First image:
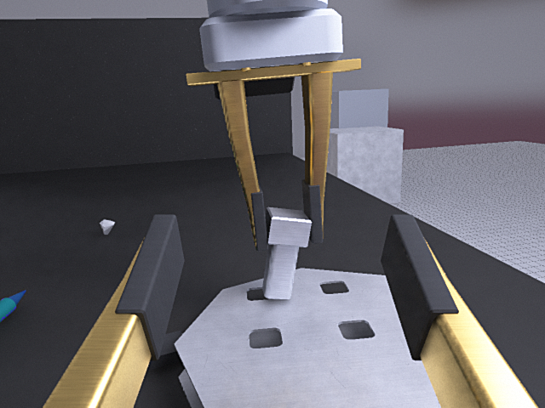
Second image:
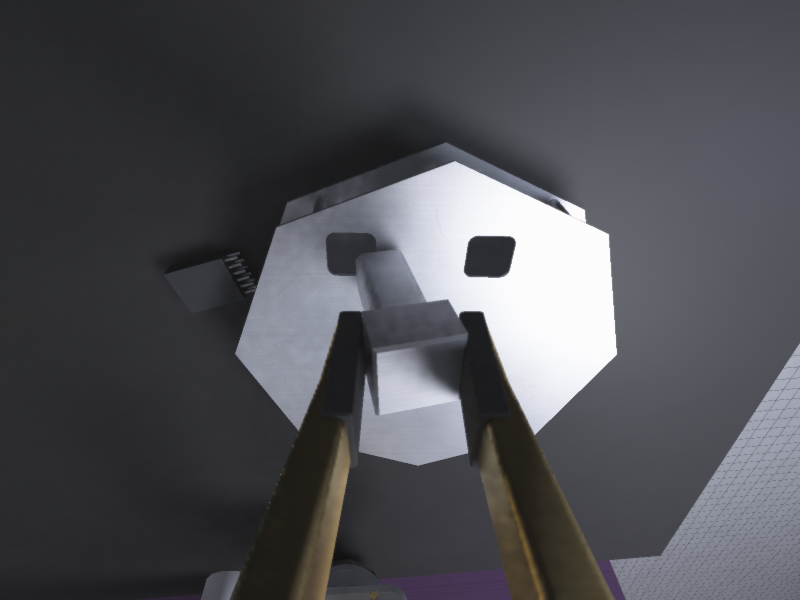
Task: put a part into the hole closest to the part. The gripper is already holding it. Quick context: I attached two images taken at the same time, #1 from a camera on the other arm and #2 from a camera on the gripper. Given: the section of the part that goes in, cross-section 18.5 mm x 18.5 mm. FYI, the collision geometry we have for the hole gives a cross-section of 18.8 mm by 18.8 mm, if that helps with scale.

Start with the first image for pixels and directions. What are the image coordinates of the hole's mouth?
x=260, y=293
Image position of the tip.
x=276, y=294
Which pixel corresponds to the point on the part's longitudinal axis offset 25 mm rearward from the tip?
x=281, y=260
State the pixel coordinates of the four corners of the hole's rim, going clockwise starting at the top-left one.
x=246, y=288, x=272, y=286, x=274, y=298, x=247, y=301
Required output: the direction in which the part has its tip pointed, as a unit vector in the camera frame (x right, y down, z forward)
[-0.14, 0.96, 0.23]
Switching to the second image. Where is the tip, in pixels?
x=379, y=271
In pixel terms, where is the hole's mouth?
x=351, y=255
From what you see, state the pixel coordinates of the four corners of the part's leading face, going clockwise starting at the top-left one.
x=357, y=255, x=399, y=250, x=399, y=285, x=360, y=291
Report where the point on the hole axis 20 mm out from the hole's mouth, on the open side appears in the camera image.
x=348, y=284
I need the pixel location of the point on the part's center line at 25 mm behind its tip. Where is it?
x=393, y=308
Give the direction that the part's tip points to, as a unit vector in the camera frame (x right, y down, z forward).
[-0.23, -0.56, 0.79]
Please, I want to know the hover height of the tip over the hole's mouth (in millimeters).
2
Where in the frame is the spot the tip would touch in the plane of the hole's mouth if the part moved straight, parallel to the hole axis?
x=379, y=268
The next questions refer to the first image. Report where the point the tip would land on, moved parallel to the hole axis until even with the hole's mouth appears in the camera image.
x=276, y=296
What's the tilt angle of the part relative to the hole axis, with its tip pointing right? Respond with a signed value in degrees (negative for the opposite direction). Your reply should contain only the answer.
-11
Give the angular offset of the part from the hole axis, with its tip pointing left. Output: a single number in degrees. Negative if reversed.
11
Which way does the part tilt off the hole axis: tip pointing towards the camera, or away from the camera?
towards
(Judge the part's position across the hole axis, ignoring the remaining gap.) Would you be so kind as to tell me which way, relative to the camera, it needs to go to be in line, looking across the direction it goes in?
Away from the camera
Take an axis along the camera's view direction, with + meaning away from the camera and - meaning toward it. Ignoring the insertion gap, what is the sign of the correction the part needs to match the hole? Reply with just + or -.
+
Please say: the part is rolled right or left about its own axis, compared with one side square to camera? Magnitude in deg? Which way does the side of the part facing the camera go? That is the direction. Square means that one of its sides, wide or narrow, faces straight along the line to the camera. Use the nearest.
12 degrees right
